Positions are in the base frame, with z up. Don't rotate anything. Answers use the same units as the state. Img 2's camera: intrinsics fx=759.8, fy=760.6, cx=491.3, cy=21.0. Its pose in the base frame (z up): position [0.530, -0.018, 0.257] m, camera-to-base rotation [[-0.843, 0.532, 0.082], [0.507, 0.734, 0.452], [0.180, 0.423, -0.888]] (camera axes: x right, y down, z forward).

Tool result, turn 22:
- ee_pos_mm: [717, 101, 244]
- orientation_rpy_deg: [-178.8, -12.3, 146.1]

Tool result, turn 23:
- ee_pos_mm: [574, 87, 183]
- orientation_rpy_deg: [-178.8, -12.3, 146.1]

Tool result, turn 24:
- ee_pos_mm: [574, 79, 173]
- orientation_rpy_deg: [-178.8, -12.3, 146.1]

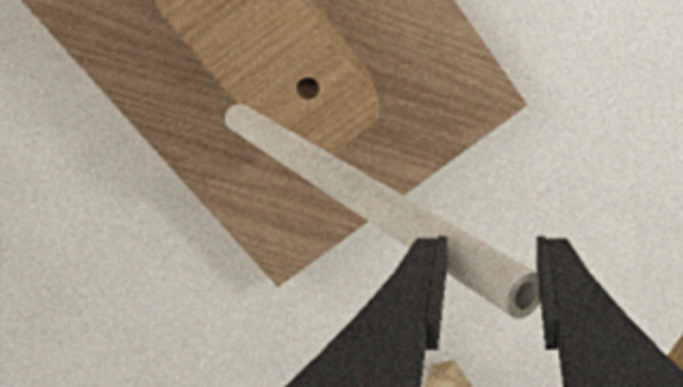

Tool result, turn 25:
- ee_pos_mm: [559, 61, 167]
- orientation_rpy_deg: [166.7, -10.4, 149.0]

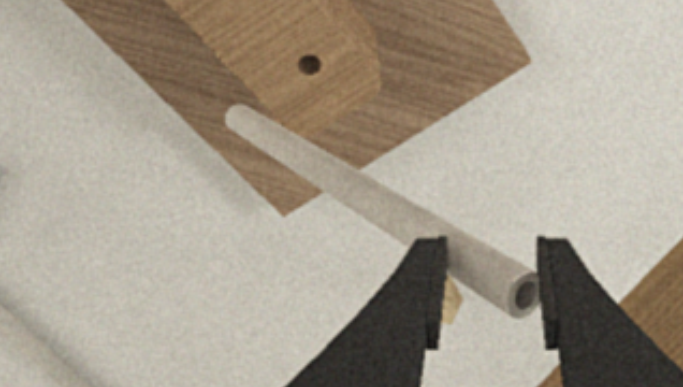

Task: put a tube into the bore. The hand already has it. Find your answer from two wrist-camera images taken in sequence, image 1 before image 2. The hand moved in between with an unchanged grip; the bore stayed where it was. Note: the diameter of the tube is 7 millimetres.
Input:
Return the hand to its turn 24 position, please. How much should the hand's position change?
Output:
[15, 18, 6]
